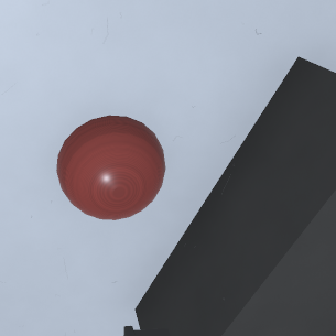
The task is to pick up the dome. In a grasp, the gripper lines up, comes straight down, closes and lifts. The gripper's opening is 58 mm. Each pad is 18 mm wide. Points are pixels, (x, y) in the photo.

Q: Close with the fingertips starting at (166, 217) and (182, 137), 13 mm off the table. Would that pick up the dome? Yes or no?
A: No
